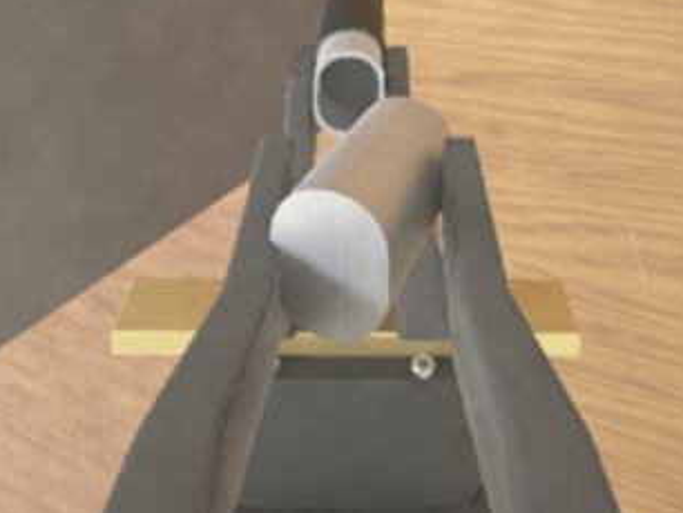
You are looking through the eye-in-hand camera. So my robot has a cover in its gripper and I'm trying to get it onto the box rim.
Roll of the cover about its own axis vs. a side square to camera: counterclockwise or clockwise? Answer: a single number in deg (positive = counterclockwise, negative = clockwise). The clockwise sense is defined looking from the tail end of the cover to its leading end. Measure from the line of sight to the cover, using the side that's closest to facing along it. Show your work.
Across its leading end, its midline runs from (360,147) to (454,163)
Square to the camera, that would run from (367,123) to (446,187)
So it's rolled about 32° counterclockwise
Answer: 32
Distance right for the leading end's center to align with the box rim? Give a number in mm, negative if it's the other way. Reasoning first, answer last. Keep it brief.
Leading end at (406,155), box rim at (348,94)
Gap along the axis ≈ 26.9 mm
Pushed straight on, it lands at (401,93)
Its miss has a component of 53.1 px right
Scale that way ≈ 4.97 px/mm
Offset = 53.1 / 4.97 = 10.7 mm
Answer: -10.7
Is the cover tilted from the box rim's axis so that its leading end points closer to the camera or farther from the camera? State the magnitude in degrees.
0°
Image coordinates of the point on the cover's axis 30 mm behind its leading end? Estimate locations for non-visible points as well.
(338,251)
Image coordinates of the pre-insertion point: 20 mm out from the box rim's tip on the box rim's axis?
(344,138)
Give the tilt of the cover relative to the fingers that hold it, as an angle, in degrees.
29°
